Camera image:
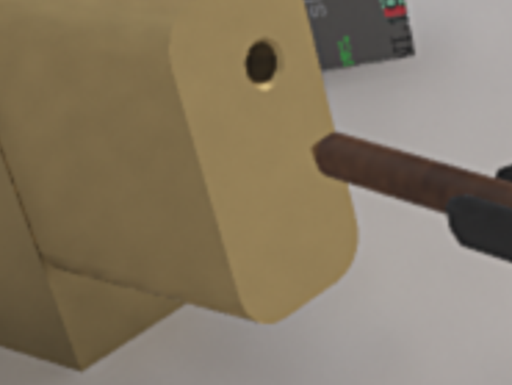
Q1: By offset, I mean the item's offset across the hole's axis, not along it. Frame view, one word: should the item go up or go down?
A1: up
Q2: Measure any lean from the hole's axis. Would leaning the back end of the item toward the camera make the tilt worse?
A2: Yes
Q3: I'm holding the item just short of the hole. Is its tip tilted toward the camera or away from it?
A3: Away from the camera.
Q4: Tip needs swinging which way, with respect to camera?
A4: Toward the camera.
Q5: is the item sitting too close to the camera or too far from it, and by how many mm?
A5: too close to the camera, 13.8 mm
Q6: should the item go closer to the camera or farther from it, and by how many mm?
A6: farther from the camera, 13.8 mm
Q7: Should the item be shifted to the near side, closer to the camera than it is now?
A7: No
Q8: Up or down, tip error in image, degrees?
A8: Up 4°
